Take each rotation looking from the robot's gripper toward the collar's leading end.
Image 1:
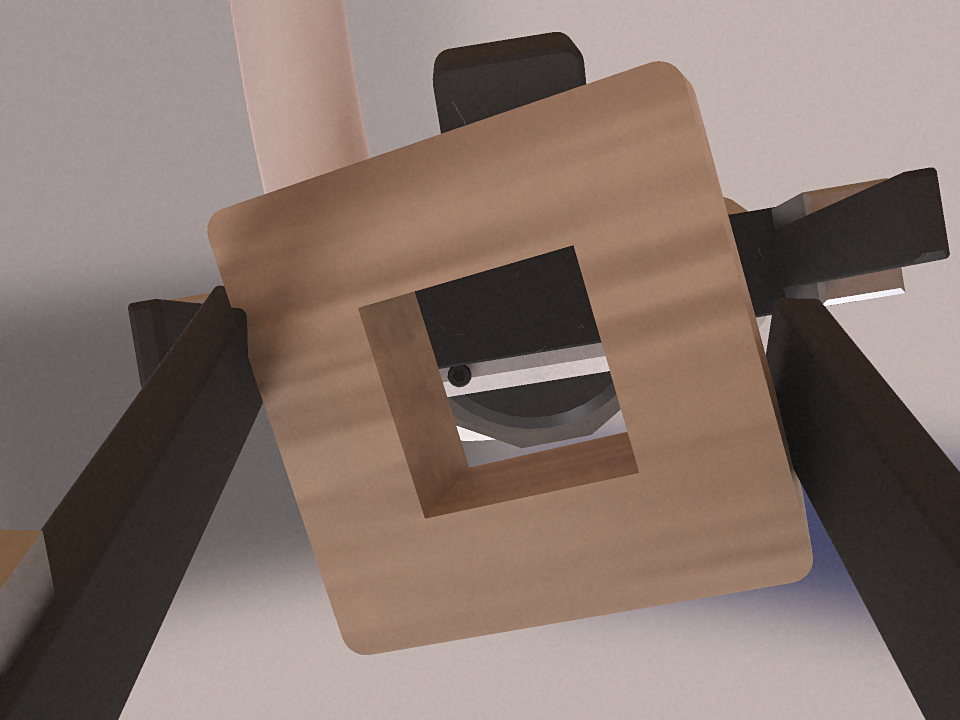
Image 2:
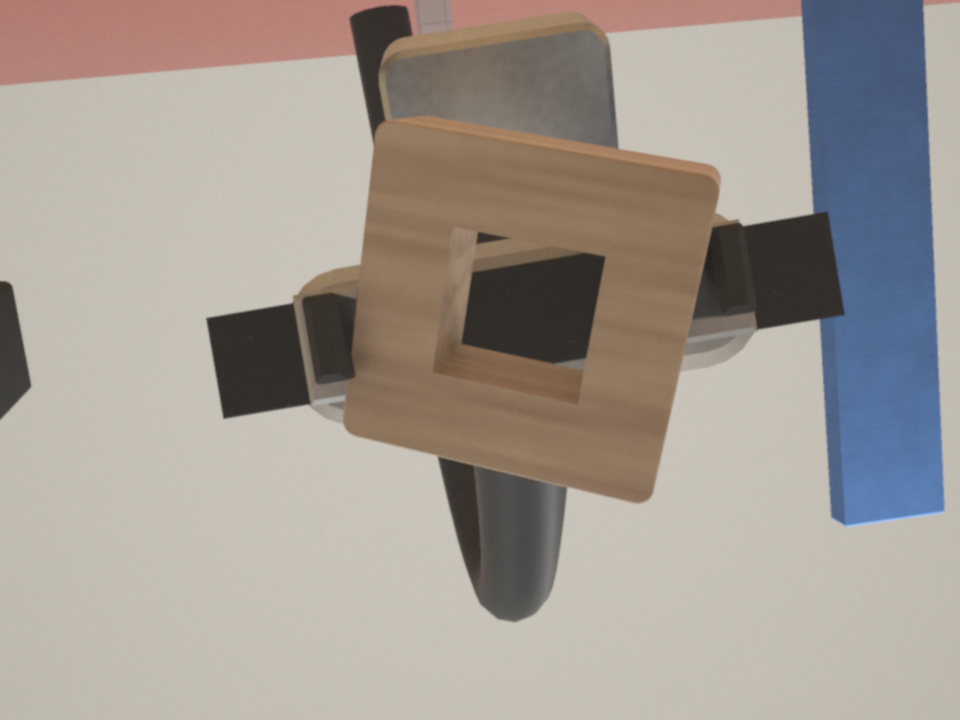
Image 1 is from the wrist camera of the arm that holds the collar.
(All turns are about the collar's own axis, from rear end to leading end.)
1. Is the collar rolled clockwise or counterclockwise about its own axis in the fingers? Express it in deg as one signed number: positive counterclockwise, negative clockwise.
+19
